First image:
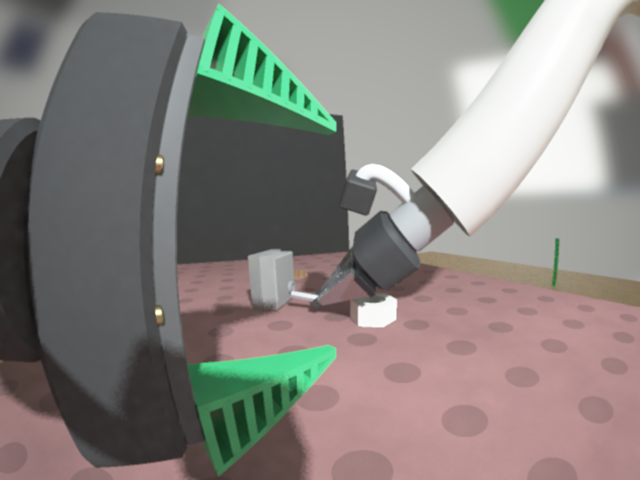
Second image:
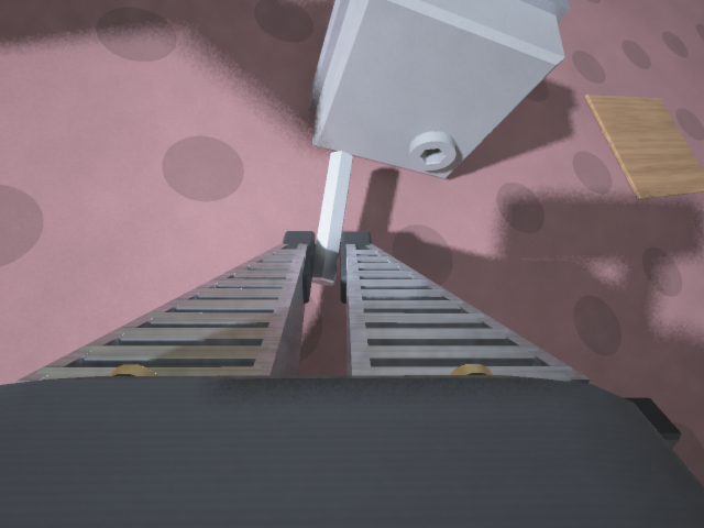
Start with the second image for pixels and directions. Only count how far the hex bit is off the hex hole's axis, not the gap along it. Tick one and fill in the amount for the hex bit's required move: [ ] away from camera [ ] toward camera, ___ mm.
Away from camera, 13.5 mm
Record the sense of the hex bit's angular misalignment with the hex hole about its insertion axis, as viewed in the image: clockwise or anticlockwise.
anticlockwise
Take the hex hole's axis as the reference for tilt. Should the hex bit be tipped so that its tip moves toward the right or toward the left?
Its tip should move toward the left.
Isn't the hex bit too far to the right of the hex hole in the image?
No
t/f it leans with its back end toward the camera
false
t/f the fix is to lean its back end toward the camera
true
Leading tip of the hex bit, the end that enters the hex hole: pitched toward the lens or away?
Toward the lens
